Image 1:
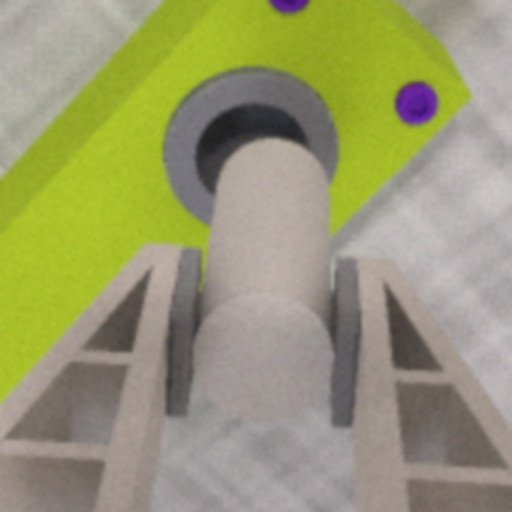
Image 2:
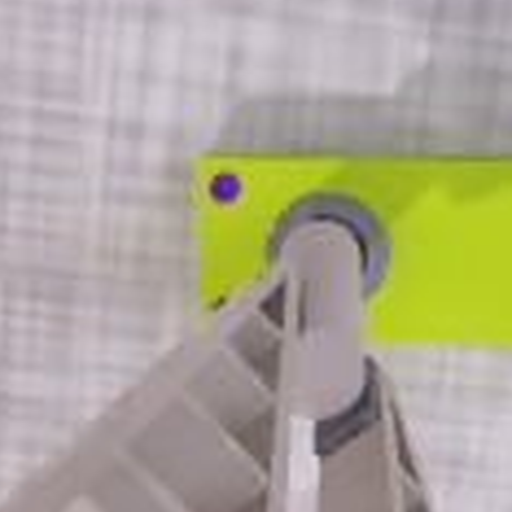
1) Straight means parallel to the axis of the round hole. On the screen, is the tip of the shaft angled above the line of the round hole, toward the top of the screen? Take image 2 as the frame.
Yes

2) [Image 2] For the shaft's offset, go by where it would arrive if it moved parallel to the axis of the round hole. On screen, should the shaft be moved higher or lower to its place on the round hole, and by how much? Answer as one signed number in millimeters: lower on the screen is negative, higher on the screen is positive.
-1.0 mm

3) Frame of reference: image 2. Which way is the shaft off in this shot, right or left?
It's off to the left.
